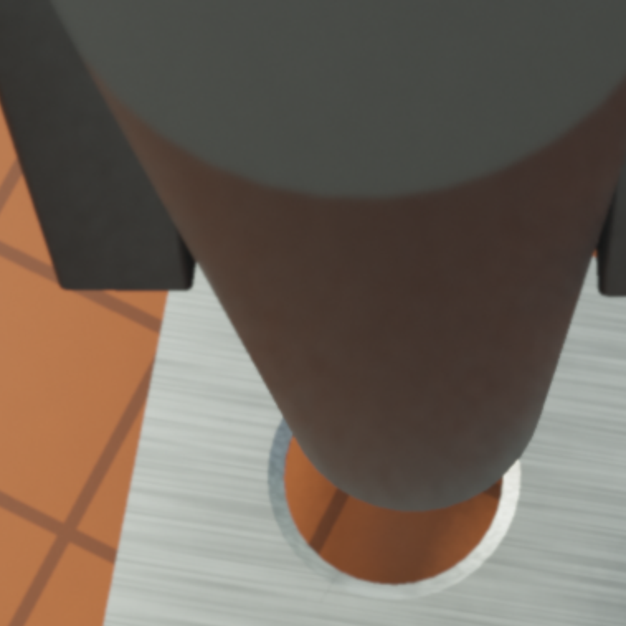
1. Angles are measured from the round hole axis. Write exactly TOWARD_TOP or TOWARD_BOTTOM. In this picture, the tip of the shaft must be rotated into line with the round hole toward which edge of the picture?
TOWARD_BOTTOM
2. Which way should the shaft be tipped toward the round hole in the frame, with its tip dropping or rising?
dropping
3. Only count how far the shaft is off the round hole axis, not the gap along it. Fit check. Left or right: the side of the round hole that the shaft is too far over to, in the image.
Right
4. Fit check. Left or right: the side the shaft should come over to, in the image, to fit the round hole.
Left
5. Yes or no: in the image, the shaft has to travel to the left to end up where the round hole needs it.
Yes
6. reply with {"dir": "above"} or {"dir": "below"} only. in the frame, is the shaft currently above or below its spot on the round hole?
{"dir": "above"}
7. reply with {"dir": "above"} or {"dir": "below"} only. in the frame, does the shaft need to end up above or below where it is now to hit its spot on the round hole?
{"dir": "below"}
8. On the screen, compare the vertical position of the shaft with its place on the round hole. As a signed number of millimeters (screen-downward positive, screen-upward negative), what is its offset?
-2.2 mm
